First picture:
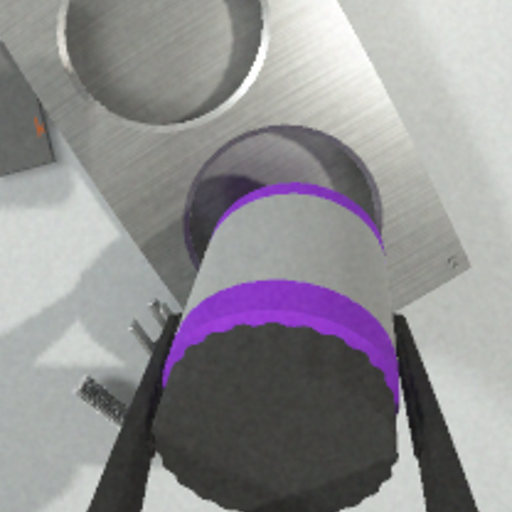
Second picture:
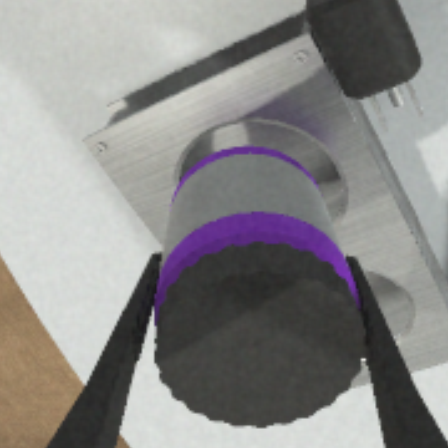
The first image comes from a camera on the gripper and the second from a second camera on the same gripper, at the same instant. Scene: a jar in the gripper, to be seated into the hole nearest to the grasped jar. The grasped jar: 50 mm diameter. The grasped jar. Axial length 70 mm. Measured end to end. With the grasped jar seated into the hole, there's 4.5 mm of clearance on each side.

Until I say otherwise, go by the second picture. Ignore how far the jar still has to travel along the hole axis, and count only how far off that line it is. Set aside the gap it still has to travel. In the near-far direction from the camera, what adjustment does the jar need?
Move it farther from the camera.
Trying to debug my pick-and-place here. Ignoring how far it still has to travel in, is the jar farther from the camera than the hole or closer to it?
Closer
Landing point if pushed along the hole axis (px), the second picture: [253, 185]
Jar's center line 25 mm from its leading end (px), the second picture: [251, 254]
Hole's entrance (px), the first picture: [284, 225]
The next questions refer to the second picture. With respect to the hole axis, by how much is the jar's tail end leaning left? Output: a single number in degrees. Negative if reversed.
-8
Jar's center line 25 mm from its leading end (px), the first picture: [290, 312]
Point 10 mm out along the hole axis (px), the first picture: [287, 235]
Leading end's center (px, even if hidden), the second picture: [247, 215]
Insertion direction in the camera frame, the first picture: [-0.11, -0.34, 0.93]
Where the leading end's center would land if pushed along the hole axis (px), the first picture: [291, 239]
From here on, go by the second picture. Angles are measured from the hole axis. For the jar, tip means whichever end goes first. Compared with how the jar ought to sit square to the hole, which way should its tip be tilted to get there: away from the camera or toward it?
Toward it
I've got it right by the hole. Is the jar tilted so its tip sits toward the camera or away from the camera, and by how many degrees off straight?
Tip away from the camera, 13°
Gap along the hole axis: 17 mm
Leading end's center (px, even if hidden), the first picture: [297, 258]
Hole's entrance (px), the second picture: [259, 196]
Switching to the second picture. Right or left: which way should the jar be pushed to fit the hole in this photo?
It should be pushed to the right.
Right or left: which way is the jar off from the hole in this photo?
It's off to the left.
